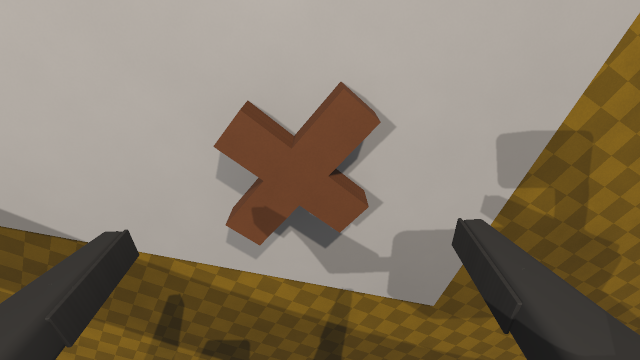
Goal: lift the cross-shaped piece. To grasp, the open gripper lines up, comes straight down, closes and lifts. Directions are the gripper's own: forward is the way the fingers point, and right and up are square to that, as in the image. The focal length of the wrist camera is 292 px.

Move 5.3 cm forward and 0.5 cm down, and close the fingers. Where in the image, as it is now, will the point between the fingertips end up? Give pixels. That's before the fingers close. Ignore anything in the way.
(301, 174)

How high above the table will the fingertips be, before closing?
1.4 cm

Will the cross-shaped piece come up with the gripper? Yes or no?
Yes
